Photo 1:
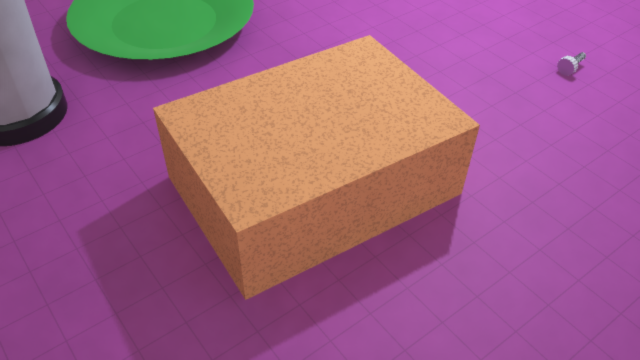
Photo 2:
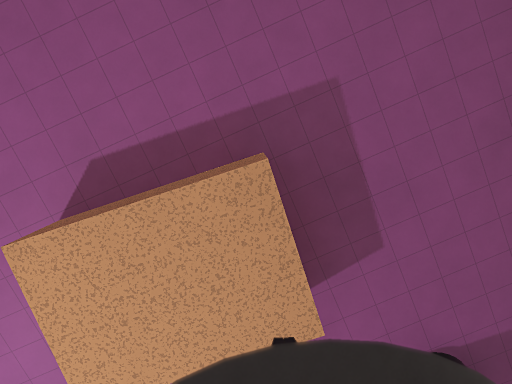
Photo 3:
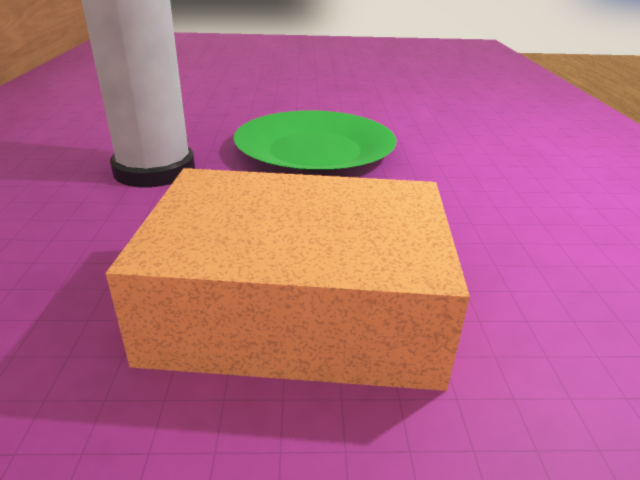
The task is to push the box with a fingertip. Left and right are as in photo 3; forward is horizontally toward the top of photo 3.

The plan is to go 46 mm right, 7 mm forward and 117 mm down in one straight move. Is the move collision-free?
Yes.
